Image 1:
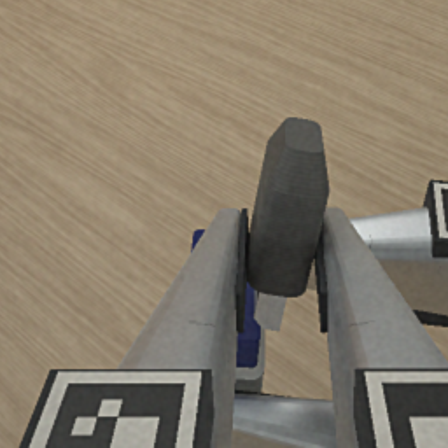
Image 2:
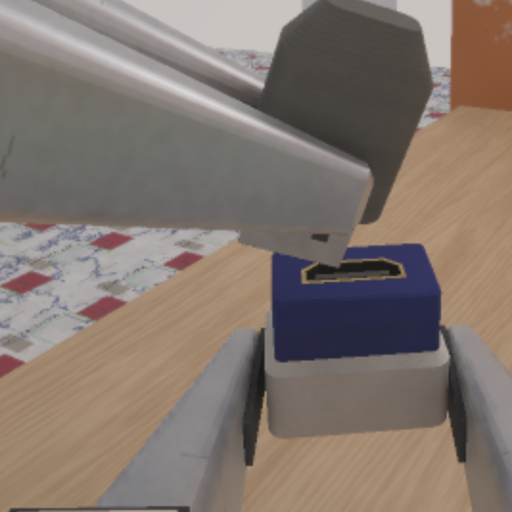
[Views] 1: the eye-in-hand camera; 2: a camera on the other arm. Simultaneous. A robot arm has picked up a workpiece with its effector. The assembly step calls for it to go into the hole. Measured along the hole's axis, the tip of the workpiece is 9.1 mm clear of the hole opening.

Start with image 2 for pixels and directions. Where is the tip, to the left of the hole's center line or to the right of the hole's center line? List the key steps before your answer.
Tip at [288, 246], hole at [352, 270]
Gap along the axis ≈ 9.1 mm
Pushed straight in, it lands at [291, 304]
Its miss has a component of 62.1 px to the left
Scale that way ≈ 6.89 px/mm
Offset = 62.1 / 6.89 = 9.0 mm
Answer: Left

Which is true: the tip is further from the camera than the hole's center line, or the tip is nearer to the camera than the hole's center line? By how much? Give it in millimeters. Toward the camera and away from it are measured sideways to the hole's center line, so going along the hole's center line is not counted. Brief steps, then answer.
Image 2: tip at [288, 246], hole at [352, 270]
Image 1: tip at [266, 302], hole at [224, 281]
Let g be the gap along the axis, d the offset away from image 2's camera, and s the offset to the right in image 2
s ≈ -9.0 mm
In image 2 it looks 3.2 mm out along the axis: 0.86 g + 0.52 d + 0.02 s = 3.2
In image 1 it looks 7.8 mm across the axis (right is positive): -1.0 d + 0.07 s = 7.8
Solving: g = 9.0 mm, d = -8.4 mm
Answer: 8.4 mm nearer

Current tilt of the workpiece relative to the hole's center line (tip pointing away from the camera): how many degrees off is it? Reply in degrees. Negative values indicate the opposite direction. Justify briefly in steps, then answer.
If it were straight, the workpiece would be seen about 61° from end-on
It's seen about 56° from end-on
Its back end leans 61 - 56 = 5° nearer to the camera, so its tip points further from the camera
Answer: 5

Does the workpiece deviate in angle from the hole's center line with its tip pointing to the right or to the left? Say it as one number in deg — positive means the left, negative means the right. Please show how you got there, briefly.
Tip at [288, 246]
30 mm back along its center line: [361, 47]
If it were straight, that would be at [279, 28]
The difference has a component of 81.6 px to the right
At about 8.31 px/mm, that's 81.6 / 8.31 = 9.8 mm
Its back end leans asin(9.8 / 30) = 19° that way, so its tip points to the left
Answer: 19
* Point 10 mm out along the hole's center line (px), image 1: [226, 251]
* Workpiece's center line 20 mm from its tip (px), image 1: [287, 208]
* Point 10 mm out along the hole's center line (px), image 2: [351, 210]
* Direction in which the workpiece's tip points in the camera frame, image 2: [-0.32, 0.86, 0.40]
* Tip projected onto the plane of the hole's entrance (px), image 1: [263, 328]
